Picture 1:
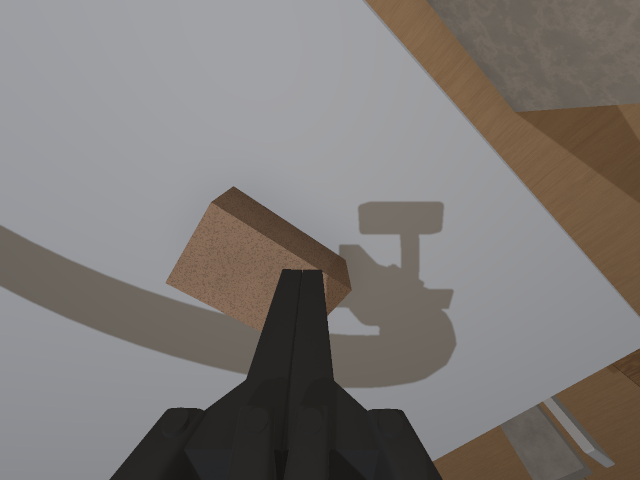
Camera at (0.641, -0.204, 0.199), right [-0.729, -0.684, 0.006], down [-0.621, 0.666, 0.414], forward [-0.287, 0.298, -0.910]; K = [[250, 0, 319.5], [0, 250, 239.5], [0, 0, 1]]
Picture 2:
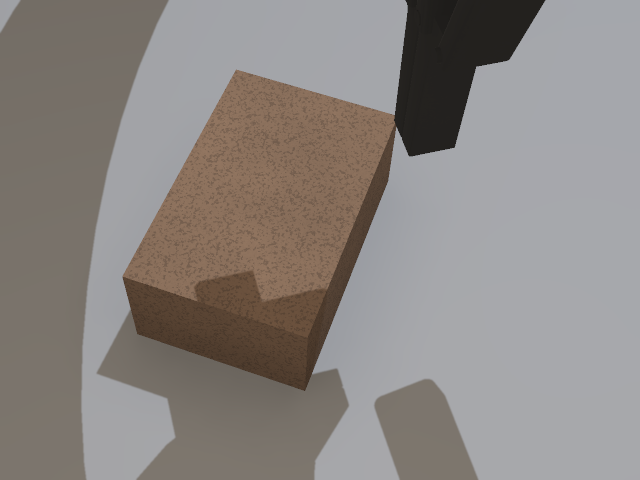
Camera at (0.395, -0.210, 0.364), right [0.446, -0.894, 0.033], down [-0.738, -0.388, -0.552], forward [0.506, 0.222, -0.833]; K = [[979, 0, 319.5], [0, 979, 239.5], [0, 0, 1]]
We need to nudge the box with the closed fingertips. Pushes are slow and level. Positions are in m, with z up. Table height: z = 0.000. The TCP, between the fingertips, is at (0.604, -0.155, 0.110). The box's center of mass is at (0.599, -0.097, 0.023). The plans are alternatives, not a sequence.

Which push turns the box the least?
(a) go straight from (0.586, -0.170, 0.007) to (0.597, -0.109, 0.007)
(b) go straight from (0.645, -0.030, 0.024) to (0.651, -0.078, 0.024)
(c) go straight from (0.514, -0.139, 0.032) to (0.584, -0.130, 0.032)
(a)

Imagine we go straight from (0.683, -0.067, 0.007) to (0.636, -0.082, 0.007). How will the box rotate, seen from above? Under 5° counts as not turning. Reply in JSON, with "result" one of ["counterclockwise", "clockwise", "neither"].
{"result": "neither"}

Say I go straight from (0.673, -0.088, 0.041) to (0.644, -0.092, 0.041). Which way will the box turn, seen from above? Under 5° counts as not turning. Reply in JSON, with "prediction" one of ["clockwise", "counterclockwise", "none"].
{"prediction": "none"}

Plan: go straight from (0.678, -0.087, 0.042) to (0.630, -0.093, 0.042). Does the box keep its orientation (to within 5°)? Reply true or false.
true
